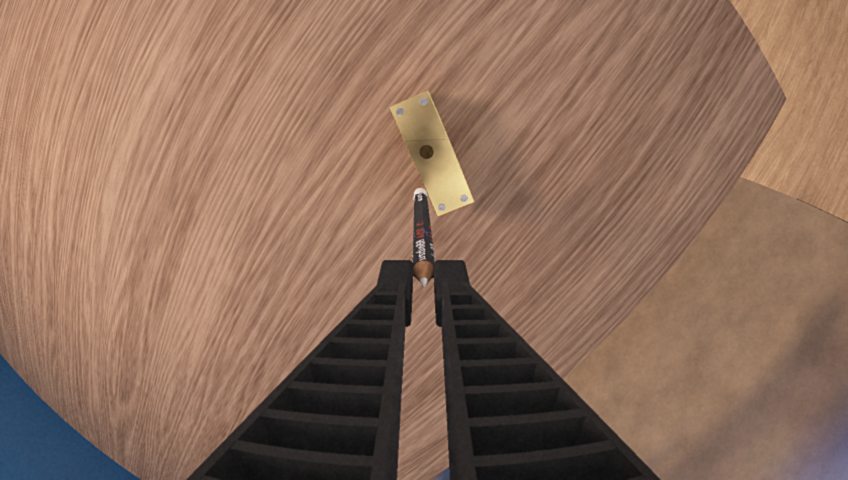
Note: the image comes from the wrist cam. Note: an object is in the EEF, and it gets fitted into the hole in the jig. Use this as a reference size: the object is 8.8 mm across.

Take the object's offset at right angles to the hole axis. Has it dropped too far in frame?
Yes
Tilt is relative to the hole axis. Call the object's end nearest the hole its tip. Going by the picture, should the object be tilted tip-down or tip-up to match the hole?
tip-up
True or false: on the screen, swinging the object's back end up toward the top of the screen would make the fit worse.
True
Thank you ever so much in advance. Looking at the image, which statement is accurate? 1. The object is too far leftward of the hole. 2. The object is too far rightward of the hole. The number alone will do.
1
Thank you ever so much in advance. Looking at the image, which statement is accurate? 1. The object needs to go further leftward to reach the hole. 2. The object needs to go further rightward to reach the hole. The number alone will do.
2
